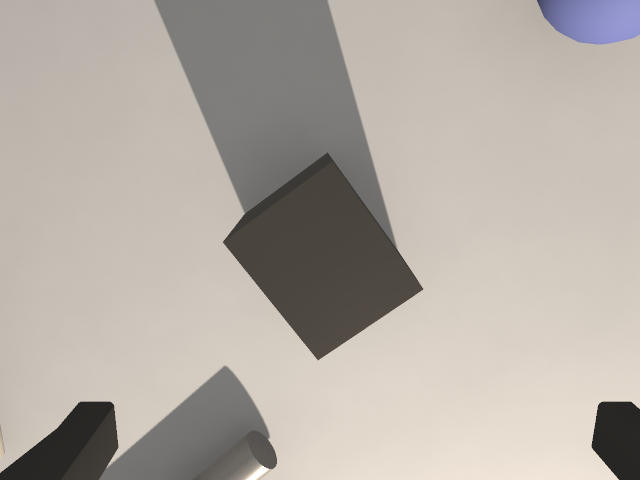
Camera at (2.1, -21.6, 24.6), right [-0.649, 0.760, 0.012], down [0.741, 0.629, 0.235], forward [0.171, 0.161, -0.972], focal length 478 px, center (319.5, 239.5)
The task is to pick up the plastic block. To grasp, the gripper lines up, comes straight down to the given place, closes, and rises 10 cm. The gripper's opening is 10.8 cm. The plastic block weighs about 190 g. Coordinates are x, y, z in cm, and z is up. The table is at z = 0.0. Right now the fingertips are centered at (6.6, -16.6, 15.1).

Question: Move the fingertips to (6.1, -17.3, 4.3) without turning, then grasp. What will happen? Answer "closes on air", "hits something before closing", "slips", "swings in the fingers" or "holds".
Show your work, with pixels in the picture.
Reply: Open fingertips: (207, 257) and (451, 258)
Their height above the table: 4.3 cm
Way in: clear.
The fingers overlap it by 1.9 cm from their tips.
Width at the pads: 7.3 cm
Once gripped, the pads press on it about 20° from head-on.
Weight: about 190 g
Center of mass: (323, 246), 0.4 cm horizontally from the middle of where it's gripped
The pads can hold that.
Answer: holds
